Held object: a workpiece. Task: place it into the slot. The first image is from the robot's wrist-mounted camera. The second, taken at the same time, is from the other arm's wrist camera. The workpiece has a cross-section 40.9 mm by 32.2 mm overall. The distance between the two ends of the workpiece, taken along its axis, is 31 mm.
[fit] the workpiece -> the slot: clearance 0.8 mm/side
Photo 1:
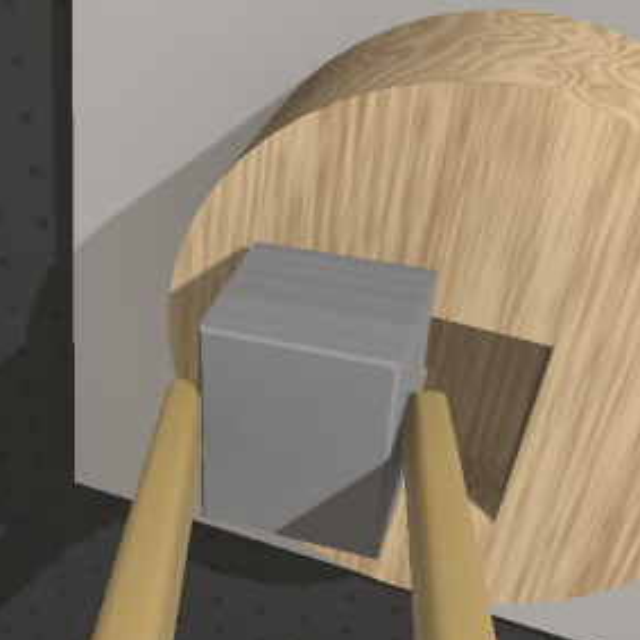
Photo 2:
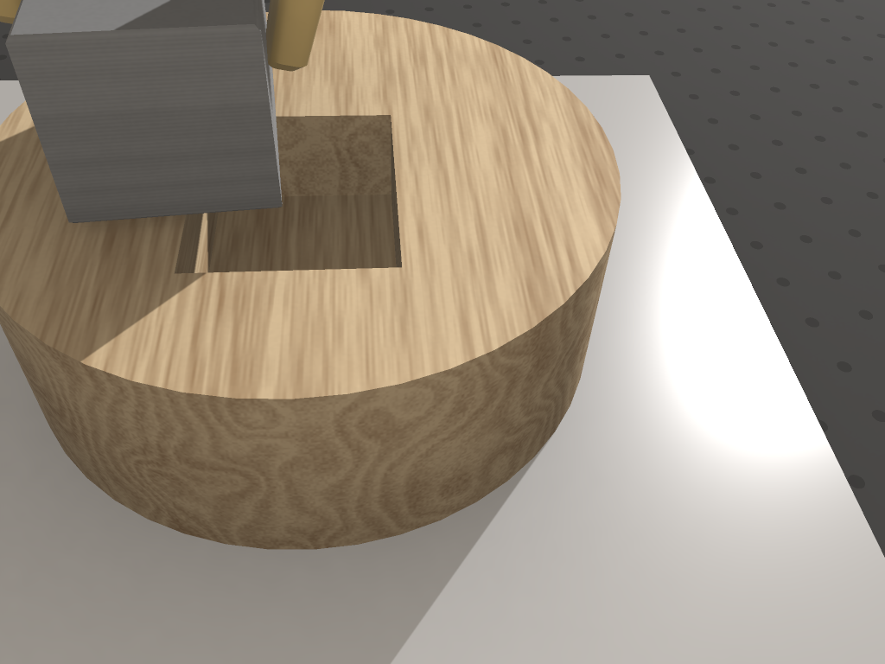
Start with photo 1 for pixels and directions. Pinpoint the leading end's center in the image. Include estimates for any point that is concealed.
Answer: (337, 351)
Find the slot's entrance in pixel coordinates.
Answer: (431, 416)
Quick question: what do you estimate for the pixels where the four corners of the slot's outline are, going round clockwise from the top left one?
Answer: (361, 298), (554, 346), (494, 523), (328, 474)
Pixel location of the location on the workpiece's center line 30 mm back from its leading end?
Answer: (291, 447)
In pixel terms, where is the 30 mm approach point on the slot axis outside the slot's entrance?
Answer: (397, 519)
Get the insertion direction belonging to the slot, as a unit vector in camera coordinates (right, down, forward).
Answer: [0.37, -0.56, 0.74]
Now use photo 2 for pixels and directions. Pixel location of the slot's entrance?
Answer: (294, 185)
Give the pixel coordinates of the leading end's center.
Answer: (183, 144)
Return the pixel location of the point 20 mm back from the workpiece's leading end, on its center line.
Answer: (159, 34)
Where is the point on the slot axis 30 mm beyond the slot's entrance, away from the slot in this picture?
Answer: (276, 12)
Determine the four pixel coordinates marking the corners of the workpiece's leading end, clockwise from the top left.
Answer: (101, 89), (269, 80), (277, 207), (75, 223)
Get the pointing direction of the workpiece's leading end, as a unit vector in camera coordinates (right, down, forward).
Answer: [-0.04, 0.69, 0.72]
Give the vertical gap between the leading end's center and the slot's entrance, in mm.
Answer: 1.7 mm
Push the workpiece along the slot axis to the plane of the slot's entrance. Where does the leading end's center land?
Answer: (184, 152)
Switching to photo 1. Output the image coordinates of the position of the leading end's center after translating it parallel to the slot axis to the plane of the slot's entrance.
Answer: (339, 346)
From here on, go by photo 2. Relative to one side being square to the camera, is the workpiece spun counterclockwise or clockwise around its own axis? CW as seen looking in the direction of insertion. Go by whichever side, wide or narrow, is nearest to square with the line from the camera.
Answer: clockwise
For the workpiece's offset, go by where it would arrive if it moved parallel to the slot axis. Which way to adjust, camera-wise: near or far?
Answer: Near.
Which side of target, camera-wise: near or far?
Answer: Far.
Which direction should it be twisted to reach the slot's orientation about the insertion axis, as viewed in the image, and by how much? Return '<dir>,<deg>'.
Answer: clockwise,5
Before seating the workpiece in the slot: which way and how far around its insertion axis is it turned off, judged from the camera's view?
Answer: counterclockwise 5°
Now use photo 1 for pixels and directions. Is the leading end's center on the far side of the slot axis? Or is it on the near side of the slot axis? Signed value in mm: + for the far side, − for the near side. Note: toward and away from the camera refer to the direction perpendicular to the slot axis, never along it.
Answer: -7.6
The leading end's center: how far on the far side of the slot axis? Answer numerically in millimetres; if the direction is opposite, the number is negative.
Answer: -7.6
